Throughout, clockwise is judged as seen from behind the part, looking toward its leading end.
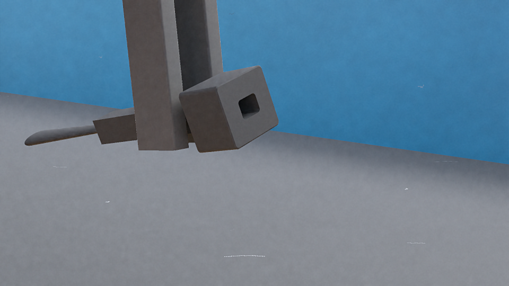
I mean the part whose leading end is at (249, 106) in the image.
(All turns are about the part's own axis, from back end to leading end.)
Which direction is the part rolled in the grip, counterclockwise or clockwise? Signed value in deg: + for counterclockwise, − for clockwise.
-14.9
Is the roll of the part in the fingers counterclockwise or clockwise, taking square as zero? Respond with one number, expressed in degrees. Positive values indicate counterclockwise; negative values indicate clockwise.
-14.9
